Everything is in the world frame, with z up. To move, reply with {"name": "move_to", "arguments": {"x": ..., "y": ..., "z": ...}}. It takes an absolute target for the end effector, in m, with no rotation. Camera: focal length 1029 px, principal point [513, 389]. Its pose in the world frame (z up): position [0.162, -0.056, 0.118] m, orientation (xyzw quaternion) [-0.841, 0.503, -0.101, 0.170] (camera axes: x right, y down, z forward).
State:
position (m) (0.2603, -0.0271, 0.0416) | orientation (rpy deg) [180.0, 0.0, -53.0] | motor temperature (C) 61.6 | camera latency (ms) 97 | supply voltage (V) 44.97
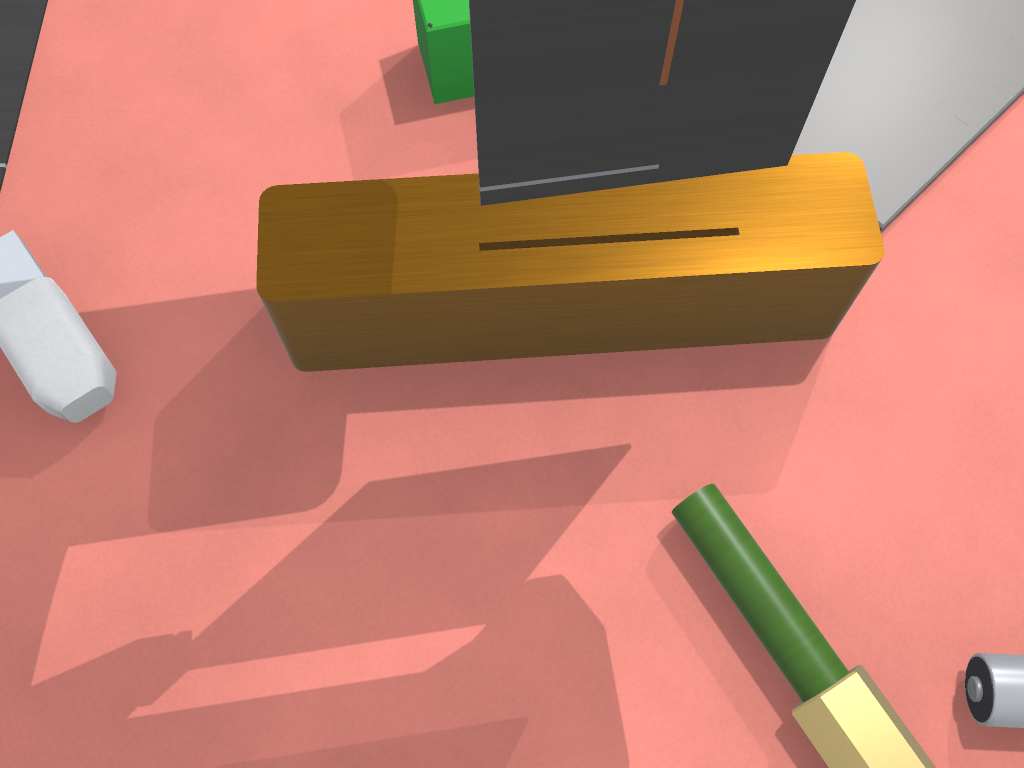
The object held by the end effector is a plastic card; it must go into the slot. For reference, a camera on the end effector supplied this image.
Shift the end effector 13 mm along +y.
{"name": "move_to", "arguments": {"x": 0.2603, "y": -0.0141, "z": 0.0416}}
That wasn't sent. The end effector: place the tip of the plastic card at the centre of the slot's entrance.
{"name": "move_to", "arguments": {"x": 0.2698, "y": -0.0210, "z": 0.0046}}
